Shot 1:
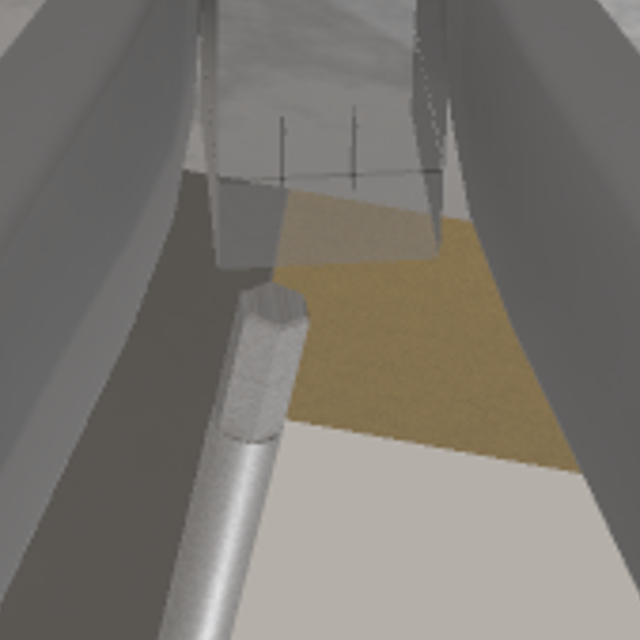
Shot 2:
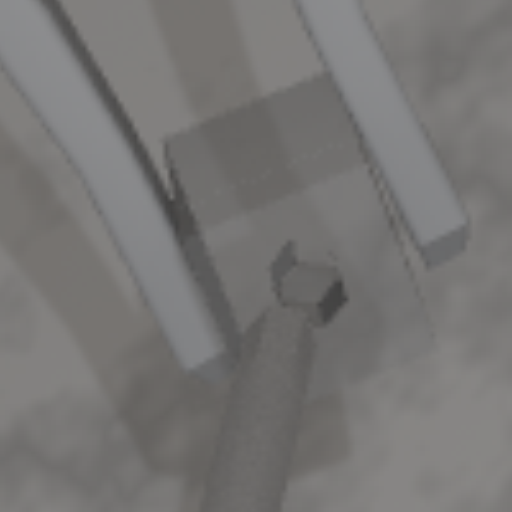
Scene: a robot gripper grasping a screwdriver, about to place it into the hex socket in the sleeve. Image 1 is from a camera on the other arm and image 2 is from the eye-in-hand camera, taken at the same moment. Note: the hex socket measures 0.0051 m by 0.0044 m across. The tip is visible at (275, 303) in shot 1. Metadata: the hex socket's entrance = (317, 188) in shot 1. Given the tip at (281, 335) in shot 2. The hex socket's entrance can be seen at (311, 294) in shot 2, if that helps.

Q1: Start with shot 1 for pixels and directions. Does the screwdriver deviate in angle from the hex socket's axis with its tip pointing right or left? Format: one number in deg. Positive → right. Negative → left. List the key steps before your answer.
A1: Tip at (275, 303)
20 mm back along its center line: (221, 526)
If it were straight, that would be at (272, 526)
The difference has a component of 51.0 px left
At about 14.99 px/mm, that's 51.0 / 14.99 = 3.4 mm
Its back end leans asin(3.4 / 20) = 10° that way, so its tip points right
Answer: 10
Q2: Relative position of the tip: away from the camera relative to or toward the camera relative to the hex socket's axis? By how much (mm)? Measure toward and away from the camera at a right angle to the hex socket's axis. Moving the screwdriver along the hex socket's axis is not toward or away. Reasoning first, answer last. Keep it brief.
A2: Shot 1: tip at (275, 303), hex socket at (317, 188)
Shot 2: tip at (281, 335), hex socket at (311, 294)
Let g be the gap along the axis, d the offset away from shot 1's camera, and s the offset to the right in shot 1
s ≈ -2.5 mm
In shot 1 it looks 7.3 mm out along the axis: 0.77 g - 0.64 d - 0.01 s = 7.3
In shot 2 it looks 2.0 mm out along the axis: 0.3 g + 0.93 d - 0.2 s = 2.0
Solving: g = 8.5 mm, d = -1.1 mm
Answer: toward, 1.1 mm
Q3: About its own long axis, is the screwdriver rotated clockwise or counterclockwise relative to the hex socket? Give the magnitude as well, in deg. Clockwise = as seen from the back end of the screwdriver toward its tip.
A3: clockwise, 2°
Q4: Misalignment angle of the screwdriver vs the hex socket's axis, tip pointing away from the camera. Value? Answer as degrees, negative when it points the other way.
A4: 1
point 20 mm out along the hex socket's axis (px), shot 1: (311, 422)
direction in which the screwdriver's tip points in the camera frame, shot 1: [0.19, -0.83, -0.53]
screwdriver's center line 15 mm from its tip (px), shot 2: (261, 420)
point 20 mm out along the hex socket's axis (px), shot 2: (336, 385)
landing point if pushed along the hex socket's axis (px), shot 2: (272, 298)
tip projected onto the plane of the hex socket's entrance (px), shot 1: (277, 199)
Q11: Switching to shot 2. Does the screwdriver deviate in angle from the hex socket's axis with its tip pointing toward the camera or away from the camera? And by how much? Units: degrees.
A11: toward, 1°
